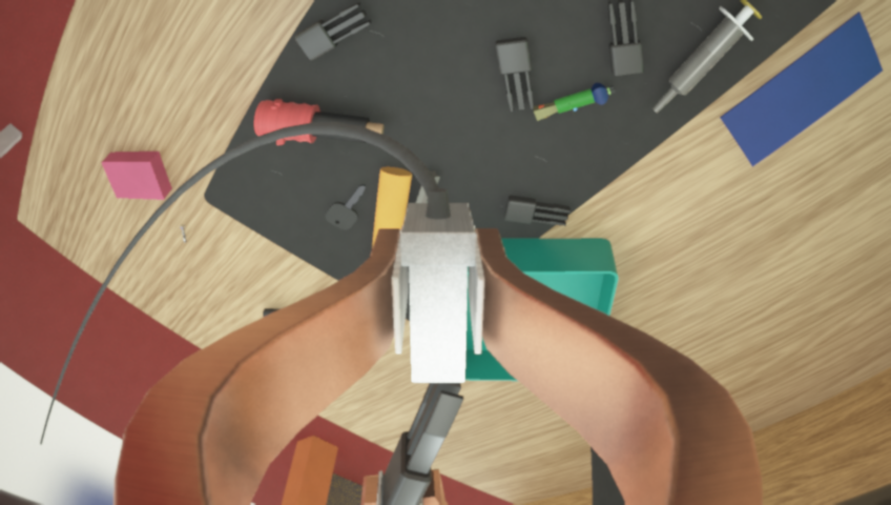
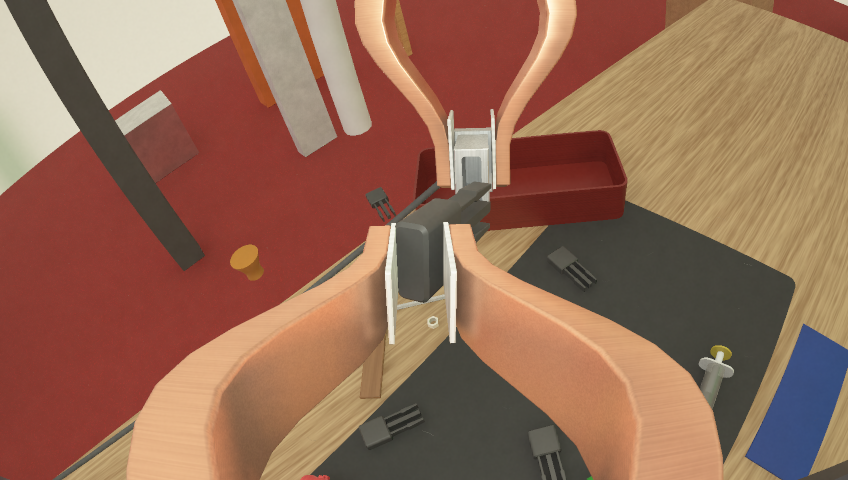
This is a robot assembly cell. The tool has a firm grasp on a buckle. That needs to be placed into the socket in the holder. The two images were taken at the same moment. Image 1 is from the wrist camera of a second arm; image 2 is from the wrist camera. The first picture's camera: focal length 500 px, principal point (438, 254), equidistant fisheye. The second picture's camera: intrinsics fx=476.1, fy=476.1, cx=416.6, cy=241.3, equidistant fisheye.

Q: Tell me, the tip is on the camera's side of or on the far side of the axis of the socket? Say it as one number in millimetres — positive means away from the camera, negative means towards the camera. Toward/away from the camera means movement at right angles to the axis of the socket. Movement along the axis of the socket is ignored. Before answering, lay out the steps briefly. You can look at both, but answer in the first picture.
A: The first picture: tip at (450, 379), socket at (438, 357)
The second picture: tip at (481, 204), socket at (472, 181)
Let g be the gap along the axis, d the offset away from the first picture's camera, and s the offset to the right in the first picture
s ≈ 3.3 mm
In the first picture it looks 6.1 mm out along the axis: 0.86 g - 0.52 d + 0.01 s = 6.1
In the second picture it looks 7.7 mm out along the axis: 0.27 g + 0.95 d - 0.13 s = 7.7
Solving: g = 10.4 mm, d = 5.6 mm
So: 5.6

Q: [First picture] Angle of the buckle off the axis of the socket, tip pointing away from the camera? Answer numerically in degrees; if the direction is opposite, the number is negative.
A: 1

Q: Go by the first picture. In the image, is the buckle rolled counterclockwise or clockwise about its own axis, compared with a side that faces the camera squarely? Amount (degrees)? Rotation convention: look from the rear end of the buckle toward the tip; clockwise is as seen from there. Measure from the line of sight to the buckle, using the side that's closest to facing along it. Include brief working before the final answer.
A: Across its tip, its midline runs from (439, 376) to (461, 382)
Square to the camera, that would run from (439, 375) to (461, 384)
So it's rolled about 17° clockwise
So: clockwise, 17 degrees

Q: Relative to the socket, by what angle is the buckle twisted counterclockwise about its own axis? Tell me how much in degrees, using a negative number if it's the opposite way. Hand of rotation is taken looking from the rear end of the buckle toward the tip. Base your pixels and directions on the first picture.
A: -3

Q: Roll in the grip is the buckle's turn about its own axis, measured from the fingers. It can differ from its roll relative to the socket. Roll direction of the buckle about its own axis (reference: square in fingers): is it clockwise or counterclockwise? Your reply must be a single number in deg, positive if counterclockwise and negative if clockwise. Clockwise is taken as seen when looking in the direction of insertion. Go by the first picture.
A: 0

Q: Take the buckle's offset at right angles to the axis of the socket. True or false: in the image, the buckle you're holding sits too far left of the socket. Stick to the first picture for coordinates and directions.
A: False

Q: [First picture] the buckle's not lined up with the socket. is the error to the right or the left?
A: to the right
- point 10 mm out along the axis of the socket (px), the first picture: (438, 389)
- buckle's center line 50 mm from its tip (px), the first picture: (396, 498)
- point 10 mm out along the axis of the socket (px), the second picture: (471, 189)
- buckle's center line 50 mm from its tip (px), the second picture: (411, 263)
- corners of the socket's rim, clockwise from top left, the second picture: (461, 156), (481, 156), (482, 205), (463, 205)
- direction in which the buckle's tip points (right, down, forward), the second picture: [0.46, -0.36, 0.81]
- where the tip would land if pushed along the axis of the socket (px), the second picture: (482, 195)
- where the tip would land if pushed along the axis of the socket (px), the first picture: (451, 347)

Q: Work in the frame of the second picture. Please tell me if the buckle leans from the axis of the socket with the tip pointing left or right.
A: right

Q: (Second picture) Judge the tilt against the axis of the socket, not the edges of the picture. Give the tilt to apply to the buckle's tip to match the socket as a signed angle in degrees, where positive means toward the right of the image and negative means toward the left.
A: -20°

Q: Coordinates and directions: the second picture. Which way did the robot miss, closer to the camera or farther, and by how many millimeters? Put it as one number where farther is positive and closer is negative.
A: +5.2 mm
